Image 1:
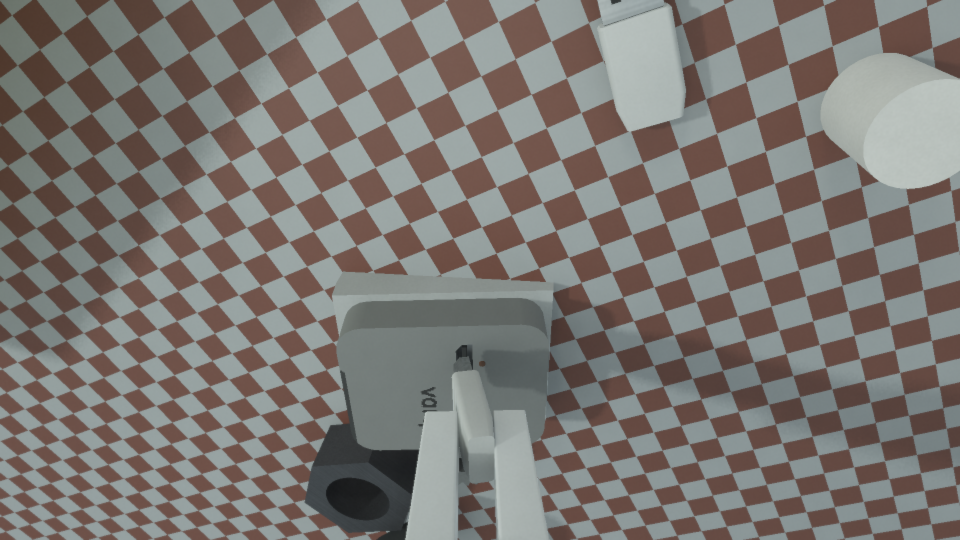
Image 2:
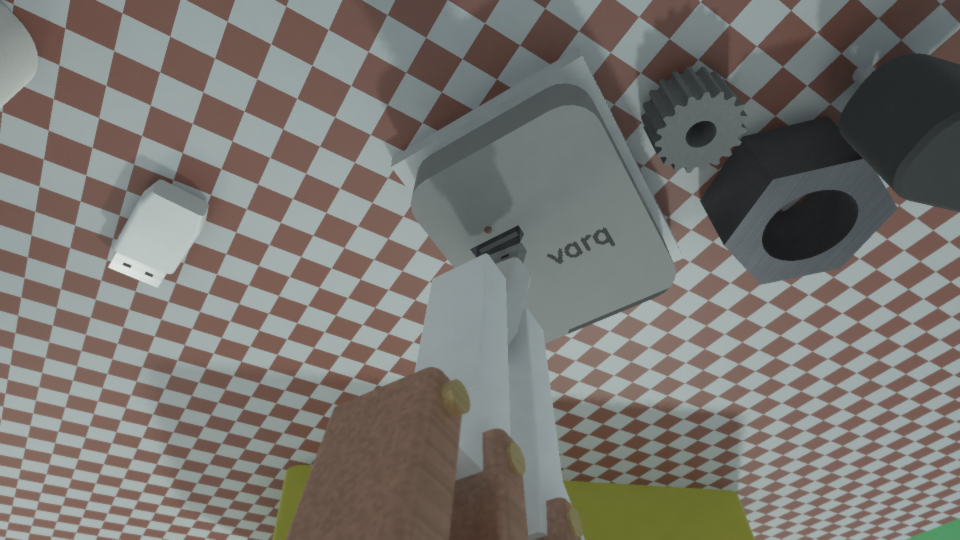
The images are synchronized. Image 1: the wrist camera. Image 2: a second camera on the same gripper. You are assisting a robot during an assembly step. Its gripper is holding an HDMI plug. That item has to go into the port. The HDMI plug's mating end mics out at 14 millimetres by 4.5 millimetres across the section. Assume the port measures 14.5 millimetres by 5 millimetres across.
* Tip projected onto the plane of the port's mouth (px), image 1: [461, 364]
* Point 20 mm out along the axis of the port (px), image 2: [499, 293]
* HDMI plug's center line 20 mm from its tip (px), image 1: [472, 420]
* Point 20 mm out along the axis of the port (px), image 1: [464, 412]
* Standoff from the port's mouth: 5.6 mm

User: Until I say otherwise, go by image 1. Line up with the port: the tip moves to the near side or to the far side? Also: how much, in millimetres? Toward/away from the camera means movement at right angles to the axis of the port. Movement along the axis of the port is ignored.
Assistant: Near side, 0.4 mm
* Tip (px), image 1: [461, 377]
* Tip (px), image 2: [501, 258]
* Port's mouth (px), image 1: [464, 363]

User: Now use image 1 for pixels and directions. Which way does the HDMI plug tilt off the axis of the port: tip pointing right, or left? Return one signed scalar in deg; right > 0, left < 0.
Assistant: -8

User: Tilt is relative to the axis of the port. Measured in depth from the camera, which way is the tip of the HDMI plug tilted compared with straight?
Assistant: Away from the camera

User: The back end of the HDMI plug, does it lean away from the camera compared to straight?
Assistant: No
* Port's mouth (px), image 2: [498, 244]
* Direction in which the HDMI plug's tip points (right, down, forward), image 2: [0.21, -0.54, 0.81]
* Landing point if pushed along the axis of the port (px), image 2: [501, 246]

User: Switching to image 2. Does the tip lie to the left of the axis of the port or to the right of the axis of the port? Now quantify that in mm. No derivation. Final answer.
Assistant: Right, 0.7 mm

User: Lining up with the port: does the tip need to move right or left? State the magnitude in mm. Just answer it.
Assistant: Left, 0.7 mm
